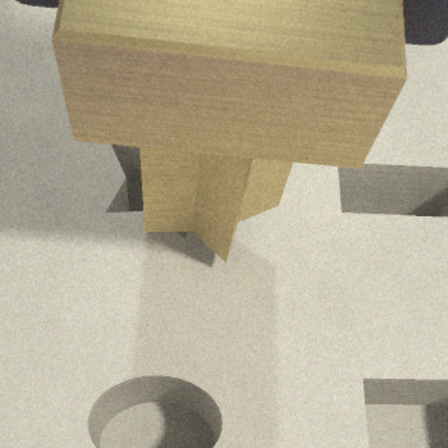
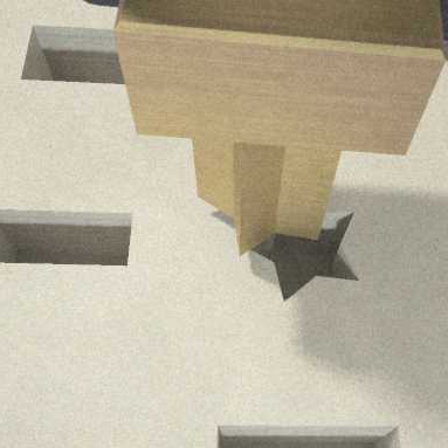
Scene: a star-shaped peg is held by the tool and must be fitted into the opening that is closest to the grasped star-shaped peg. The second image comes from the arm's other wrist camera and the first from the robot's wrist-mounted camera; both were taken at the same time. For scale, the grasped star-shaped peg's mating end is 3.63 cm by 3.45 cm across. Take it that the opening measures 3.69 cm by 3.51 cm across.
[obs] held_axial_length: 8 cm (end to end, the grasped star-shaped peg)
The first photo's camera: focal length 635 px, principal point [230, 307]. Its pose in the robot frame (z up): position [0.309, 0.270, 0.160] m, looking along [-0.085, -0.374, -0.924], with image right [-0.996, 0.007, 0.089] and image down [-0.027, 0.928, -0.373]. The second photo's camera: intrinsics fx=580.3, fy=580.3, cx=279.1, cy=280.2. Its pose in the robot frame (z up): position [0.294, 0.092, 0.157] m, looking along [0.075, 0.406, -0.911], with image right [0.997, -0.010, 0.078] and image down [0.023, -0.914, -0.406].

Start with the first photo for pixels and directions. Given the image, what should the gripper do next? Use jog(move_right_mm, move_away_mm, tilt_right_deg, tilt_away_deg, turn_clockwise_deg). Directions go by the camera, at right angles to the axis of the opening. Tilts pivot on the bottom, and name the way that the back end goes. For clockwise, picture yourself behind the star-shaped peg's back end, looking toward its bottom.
jog(-11.8, 9.5, 0, 1, -3)
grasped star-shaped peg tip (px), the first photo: [207, 198]
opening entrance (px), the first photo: [164, 179]
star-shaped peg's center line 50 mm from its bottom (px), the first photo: [224, 65]
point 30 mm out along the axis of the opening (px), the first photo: [164, 107]
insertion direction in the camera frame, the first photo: [-0.09, 0.37, 0.92]
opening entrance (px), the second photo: [303, 243]
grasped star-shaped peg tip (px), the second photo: [264, 201]
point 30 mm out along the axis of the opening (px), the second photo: [317, 186]
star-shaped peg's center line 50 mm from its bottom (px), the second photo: [276, 69]
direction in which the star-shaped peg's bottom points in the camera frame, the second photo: [-0.07, 0.43, 0.90]
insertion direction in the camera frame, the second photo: [-0.08, 0.41, 0.91]
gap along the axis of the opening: 7 mm
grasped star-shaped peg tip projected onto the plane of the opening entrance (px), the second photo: [263, 213]
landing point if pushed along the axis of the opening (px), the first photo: [206, 211]
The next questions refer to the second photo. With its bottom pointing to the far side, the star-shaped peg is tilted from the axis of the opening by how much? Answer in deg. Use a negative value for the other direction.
-1
